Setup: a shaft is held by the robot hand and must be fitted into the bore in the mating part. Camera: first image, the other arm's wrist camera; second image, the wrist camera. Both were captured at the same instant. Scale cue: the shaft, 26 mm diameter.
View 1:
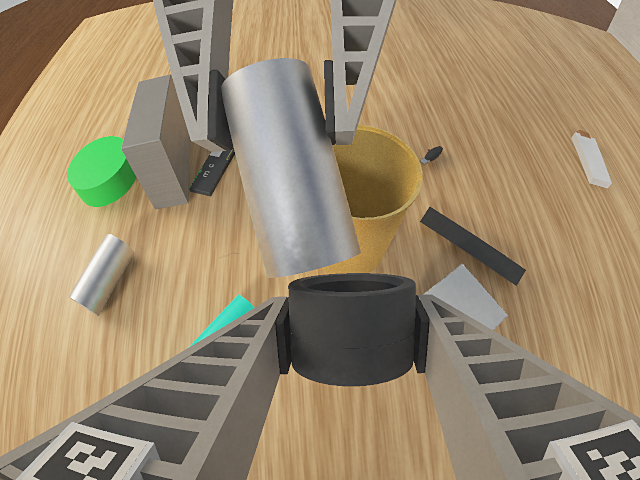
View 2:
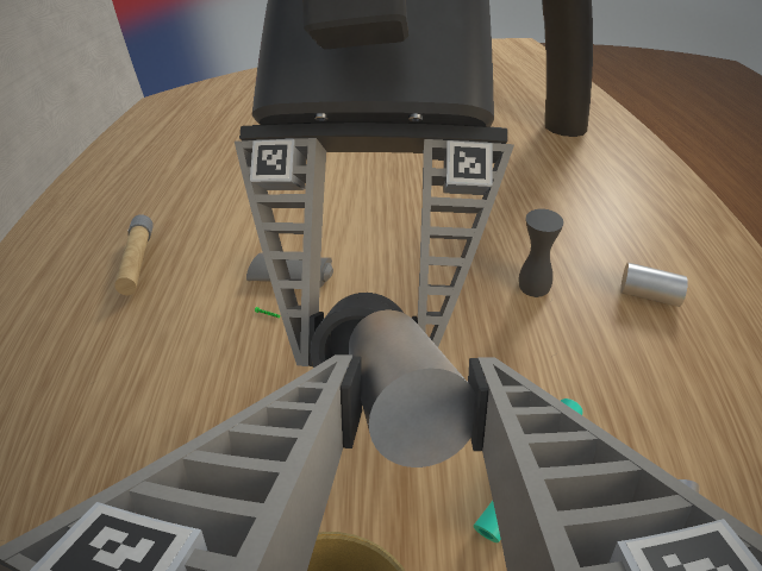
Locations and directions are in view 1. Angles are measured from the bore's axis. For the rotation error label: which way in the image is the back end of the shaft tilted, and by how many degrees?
Left, 13.5°
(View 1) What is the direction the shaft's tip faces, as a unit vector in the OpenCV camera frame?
[0.26, 0.97, 0.04]
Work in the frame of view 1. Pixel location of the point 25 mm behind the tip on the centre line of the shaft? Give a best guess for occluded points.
[290, 174]
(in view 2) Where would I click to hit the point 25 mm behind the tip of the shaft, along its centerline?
[401, 374]
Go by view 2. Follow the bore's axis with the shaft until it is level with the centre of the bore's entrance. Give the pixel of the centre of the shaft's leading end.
[387, 341]
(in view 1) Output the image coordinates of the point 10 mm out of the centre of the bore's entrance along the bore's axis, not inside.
[351, 246]
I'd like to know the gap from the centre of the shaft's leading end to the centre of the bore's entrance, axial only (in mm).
6
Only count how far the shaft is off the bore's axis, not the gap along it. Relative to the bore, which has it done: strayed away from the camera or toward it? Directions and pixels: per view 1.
toward
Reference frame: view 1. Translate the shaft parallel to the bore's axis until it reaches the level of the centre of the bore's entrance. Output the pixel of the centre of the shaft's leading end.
[314, 286]
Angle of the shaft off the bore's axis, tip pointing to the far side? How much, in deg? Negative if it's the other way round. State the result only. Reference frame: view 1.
0.0
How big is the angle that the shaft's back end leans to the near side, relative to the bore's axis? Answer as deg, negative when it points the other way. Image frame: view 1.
0.0
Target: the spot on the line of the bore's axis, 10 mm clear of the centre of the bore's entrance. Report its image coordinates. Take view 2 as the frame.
[355, 365]
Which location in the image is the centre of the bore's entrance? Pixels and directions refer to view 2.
[359, 355]
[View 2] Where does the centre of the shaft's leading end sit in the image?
[386, 346]
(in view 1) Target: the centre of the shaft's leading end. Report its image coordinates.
[313, 264]
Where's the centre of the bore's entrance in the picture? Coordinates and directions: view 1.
[351, 281]
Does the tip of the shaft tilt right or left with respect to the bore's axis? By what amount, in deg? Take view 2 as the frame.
12.9° left
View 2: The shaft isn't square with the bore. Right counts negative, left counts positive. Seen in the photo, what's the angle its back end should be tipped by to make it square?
12.9°
